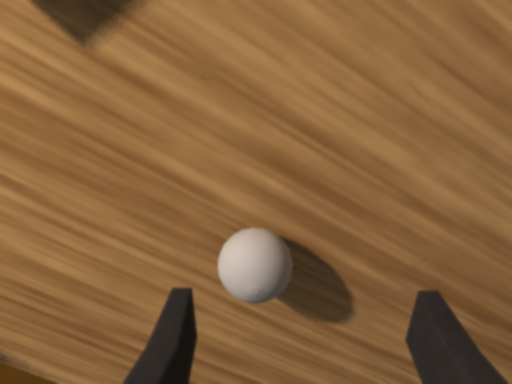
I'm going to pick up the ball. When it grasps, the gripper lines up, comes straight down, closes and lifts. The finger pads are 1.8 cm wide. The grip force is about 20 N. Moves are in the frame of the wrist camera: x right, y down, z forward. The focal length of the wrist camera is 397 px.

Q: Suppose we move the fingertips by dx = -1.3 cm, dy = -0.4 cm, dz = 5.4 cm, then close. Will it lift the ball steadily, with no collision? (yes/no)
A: no

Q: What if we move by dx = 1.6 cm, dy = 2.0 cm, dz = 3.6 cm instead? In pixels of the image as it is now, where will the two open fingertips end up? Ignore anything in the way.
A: (258, 340) and (417, 342)

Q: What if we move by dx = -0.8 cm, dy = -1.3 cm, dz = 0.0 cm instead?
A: (164, 262) and (380, 264)
